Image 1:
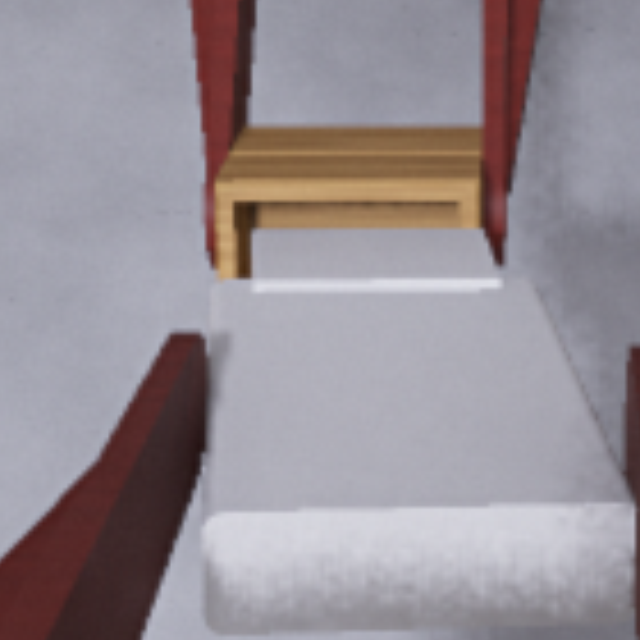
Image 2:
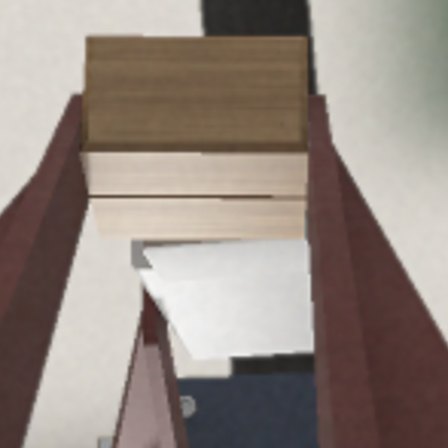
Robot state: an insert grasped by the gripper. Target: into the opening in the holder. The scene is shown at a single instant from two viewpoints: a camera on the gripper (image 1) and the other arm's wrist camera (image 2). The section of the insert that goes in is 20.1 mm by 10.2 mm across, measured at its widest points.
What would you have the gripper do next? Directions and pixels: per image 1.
Swing the insert's back end 8° left, pivoting on its tip. Roll it 2° counterclockwise, as seen from its back end. Move the insert 2.1 mm left. Then guide it straight in.
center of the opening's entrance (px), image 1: (348, 256)
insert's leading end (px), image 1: (366, 281)
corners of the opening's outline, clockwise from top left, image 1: (232, 201), (460, 200), (462, 311), (237, 313)
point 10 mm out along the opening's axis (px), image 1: (339, 286)
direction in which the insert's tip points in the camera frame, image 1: [-0.15, -0.36, 0.92]
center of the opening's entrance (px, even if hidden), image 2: (203, 185)
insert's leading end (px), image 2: (221, 203)
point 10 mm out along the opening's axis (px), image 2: (206, 218)
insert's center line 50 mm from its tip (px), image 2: (274, 311)
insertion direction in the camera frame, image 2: [0.02, -0.44, -0.90]
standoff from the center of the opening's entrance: 6.5 mm
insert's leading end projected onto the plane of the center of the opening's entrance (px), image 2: (220, 181)
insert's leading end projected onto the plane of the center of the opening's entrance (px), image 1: (371, 262)
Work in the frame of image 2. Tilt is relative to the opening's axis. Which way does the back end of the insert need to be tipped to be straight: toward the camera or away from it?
The back end needs to be tipped toward the camera.
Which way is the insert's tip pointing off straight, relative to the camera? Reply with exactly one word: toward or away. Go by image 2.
toward
